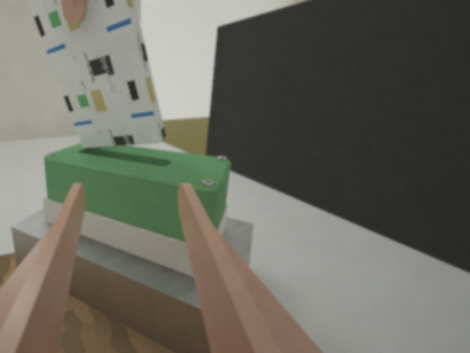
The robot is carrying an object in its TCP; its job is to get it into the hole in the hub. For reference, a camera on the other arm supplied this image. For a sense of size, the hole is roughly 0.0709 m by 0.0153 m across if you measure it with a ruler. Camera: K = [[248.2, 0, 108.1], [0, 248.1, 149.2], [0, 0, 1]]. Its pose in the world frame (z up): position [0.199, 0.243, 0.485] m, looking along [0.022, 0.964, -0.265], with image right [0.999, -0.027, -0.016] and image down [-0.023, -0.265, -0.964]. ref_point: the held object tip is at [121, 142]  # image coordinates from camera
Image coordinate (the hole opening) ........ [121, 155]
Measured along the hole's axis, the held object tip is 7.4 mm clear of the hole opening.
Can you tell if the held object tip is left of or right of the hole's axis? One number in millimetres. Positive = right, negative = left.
0.1
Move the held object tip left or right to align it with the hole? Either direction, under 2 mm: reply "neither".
neither
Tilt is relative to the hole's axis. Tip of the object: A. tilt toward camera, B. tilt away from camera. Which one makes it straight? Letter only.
A
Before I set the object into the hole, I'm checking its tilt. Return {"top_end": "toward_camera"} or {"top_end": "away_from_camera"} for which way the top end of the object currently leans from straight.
{"top_end": "toward_camera"}
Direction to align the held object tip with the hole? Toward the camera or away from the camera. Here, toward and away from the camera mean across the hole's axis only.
toward
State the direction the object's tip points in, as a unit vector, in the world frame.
[0.28, 0.11, -0.95]
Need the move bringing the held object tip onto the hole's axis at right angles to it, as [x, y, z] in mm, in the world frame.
[-0.8, -9.5, 0.0]
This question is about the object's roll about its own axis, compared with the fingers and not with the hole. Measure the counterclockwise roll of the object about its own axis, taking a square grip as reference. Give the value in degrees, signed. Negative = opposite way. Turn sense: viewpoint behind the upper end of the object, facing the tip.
-1
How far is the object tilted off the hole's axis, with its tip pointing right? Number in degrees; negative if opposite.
16
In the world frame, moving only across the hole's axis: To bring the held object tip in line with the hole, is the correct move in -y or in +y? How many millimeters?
Unclear from this view: somewhere between 19.0 mm -y and 7.0 mm -y. A closer look or another angle would help.
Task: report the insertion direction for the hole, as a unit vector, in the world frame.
[0.00, 0.00, -1.00]
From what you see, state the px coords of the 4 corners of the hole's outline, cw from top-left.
[75, 152], [87, 147], [173, 160], [165, 167]
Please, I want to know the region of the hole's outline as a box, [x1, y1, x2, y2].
[75, 147, 173, 167]
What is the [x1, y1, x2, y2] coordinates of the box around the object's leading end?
[83, 136, 166, 148]
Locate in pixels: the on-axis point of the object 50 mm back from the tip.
[100, 76]
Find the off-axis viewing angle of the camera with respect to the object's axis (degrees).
69°
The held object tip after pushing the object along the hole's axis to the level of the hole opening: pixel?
[121, 152]
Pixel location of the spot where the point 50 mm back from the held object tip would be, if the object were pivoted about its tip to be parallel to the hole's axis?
[121, 72]
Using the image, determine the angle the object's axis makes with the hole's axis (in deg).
18°
